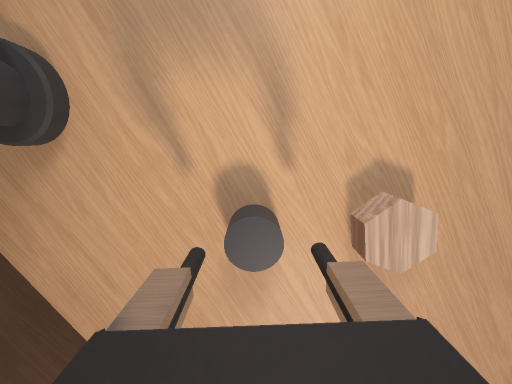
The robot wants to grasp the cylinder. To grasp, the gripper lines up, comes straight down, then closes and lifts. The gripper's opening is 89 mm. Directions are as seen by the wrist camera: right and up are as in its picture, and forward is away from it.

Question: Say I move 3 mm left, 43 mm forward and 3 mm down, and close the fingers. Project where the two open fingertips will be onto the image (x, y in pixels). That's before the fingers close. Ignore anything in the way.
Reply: (213, 243) and (296, 240)

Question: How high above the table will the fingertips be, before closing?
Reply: 15 mm

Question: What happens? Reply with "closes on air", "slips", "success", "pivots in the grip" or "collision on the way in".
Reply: success

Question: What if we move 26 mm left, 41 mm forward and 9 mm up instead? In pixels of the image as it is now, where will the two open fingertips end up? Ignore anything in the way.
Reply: (190, 232) and (274, 229)

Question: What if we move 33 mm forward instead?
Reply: (214, 243) and (301, 240)

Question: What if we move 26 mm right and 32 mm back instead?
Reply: (231, 265) and (358, 260)

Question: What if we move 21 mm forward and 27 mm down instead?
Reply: (211, 274) and (304, 271)
